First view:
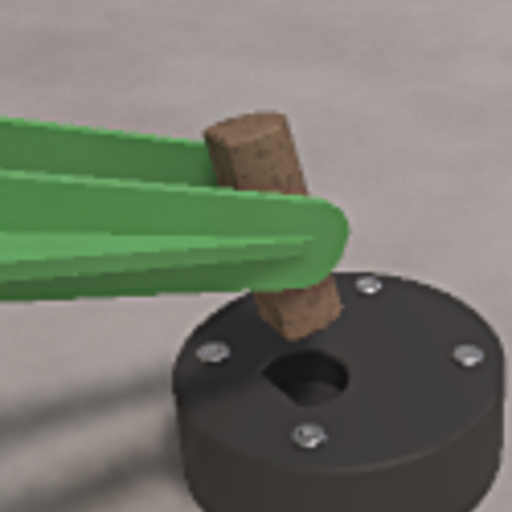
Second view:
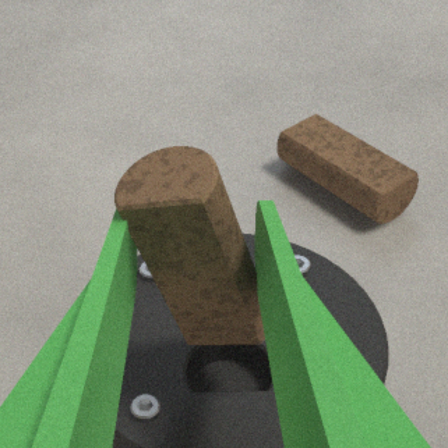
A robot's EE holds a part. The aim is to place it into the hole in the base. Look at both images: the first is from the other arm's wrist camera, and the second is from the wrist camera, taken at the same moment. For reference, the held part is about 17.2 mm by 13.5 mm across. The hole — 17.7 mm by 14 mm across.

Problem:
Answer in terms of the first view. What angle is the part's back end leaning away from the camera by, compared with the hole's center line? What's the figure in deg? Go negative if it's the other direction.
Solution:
10
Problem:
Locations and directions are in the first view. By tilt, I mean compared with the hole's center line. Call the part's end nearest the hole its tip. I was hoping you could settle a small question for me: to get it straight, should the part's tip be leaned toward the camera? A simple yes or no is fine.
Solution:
No
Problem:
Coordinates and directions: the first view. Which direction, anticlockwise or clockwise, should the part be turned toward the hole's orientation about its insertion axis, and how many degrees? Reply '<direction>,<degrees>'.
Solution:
anticlockwise,11
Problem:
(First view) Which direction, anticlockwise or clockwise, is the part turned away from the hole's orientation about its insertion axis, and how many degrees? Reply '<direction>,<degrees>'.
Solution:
clockwise,11
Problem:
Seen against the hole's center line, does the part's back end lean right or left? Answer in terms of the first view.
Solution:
left
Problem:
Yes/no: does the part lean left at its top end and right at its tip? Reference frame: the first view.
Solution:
yes
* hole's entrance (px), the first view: [302, 377]
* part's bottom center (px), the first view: [298, 320]
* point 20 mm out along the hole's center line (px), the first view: [297, 292]
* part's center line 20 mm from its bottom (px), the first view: [269, 225]
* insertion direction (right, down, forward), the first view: [-0.02, 0.85, 0.52]
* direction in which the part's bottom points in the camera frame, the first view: [0.21, 0.89, 0.40]
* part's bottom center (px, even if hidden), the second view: [228, 324]
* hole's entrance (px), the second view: [229, 369]
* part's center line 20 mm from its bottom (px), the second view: [198, 259]
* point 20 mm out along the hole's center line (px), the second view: [228, 302]
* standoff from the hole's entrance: 13.7 mm
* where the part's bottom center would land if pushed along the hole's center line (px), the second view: [228, 369]
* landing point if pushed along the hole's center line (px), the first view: [301, 377]
